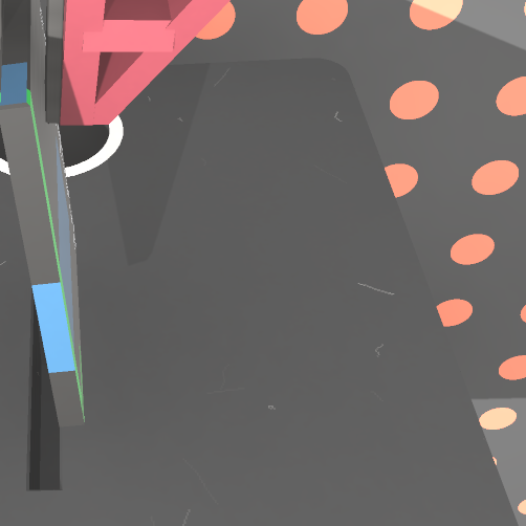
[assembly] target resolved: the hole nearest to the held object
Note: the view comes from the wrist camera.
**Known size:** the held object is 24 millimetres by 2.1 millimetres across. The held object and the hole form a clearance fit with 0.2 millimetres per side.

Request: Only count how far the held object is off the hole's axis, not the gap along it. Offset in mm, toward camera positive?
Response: -2.9 mm
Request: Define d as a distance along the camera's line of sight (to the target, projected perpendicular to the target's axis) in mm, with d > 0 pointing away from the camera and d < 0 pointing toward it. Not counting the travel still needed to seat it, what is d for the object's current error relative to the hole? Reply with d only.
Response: 2.9
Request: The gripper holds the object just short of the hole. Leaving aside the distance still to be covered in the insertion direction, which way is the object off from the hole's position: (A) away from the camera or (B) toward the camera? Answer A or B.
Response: A
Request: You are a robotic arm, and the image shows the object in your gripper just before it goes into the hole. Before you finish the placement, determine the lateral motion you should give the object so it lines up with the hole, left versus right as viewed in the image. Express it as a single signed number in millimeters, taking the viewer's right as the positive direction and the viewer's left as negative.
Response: -2.4 mm
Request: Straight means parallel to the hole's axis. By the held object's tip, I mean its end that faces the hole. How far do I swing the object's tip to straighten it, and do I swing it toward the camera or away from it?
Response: 2°, away from the camera
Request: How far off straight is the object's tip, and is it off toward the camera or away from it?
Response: 2°, toward the camera
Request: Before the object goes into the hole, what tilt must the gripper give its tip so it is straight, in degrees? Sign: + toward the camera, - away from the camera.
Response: -2°
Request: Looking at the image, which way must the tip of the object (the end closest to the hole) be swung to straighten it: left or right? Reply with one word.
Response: left
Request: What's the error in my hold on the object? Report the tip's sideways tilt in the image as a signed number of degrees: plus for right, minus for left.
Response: 4°
